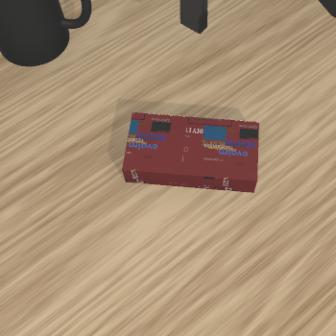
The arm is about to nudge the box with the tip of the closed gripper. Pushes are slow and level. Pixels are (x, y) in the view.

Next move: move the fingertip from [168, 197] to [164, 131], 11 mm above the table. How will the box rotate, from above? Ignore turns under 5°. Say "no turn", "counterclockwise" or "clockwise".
clockwise
